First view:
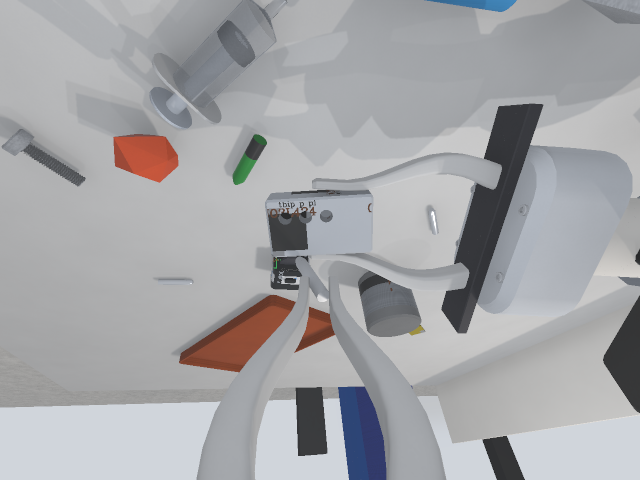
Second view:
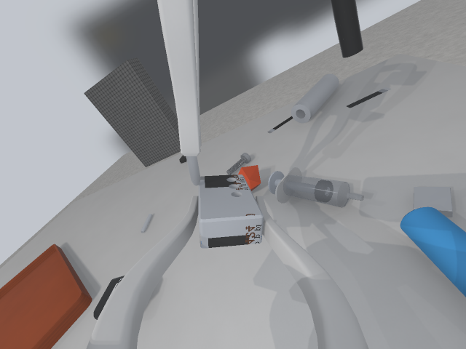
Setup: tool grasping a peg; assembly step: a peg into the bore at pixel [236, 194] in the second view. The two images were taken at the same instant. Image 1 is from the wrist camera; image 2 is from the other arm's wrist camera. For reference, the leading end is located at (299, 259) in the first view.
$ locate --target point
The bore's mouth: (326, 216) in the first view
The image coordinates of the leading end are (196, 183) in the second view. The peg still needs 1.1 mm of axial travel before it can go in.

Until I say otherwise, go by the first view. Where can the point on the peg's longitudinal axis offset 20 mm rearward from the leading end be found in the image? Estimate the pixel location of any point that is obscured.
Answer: (312, 279)
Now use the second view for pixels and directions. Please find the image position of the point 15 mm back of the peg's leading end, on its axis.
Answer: (193, 164)
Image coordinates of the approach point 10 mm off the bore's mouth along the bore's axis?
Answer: (237, 177)
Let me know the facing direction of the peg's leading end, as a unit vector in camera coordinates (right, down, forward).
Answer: [0.03, 0.71, 0.70]
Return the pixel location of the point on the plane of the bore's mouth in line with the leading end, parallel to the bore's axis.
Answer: (196, 185)
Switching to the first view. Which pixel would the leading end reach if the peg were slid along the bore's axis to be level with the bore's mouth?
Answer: (299, 258)
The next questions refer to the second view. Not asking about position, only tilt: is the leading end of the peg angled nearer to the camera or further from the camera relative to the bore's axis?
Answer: further
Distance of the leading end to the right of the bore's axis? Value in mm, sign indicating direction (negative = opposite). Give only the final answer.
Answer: -23.3
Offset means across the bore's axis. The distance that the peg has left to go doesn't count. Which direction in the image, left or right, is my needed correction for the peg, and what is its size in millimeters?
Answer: Right, 23.3 mm
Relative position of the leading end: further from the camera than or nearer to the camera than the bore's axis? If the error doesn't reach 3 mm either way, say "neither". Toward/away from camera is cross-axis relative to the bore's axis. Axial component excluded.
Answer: further
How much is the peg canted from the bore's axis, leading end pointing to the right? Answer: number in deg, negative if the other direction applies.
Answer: +3
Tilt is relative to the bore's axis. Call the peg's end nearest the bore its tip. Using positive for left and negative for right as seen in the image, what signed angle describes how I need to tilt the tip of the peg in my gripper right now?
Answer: 3°
